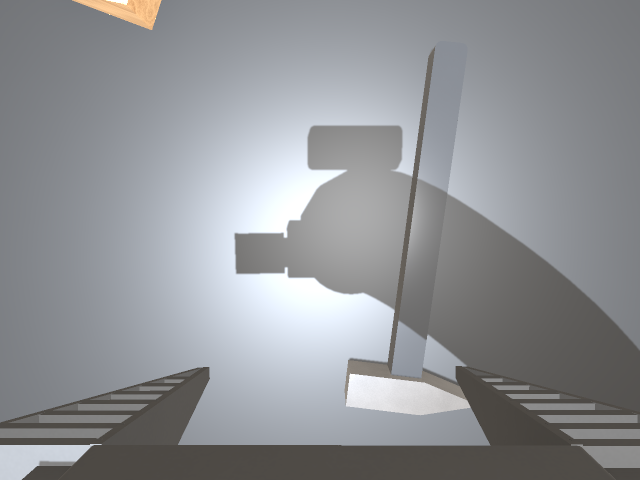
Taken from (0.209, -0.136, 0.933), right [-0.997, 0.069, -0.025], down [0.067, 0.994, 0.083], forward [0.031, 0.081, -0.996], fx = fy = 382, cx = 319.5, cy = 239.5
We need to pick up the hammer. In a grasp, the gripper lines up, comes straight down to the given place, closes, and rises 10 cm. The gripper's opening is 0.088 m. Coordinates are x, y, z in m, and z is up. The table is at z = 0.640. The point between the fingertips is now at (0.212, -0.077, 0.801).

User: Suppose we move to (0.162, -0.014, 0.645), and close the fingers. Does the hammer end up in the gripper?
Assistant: Yes.
